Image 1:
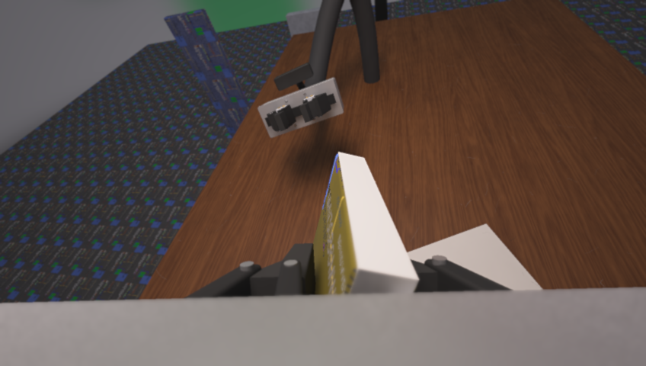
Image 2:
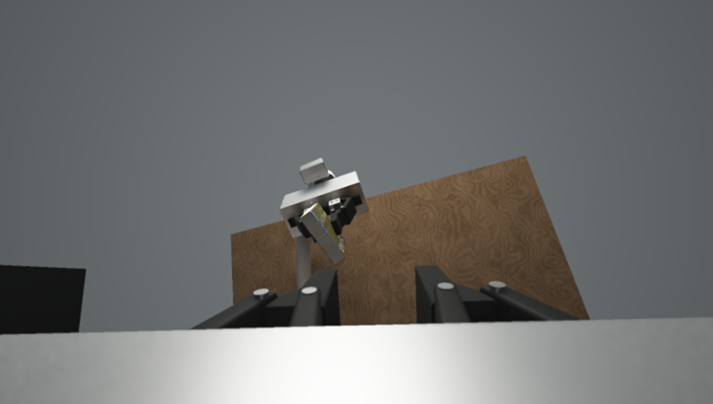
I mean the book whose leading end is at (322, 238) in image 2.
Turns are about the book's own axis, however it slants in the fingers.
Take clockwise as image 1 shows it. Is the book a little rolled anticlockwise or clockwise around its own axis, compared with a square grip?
clockwise
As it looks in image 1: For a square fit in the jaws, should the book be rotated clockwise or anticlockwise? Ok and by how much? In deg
17 degrees anticlockwise
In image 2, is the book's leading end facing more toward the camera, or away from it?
toward
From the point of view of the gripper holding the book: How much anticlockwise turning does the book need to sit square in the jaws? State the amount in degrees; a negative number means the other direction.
17
